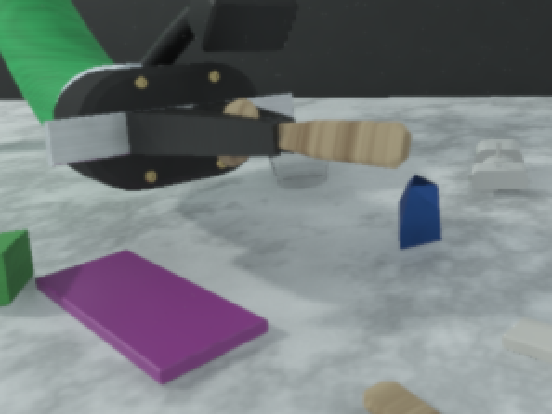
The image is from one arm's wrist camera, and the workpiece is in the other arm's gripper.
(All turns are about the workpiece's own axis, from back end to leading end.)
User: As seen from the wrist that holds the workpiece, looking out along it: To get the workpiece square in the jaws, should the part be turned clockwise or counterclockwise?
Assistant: clockwise
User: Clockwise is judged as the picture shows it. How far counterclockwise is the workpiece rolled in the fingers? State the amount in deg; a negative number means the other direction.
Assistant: -17.9
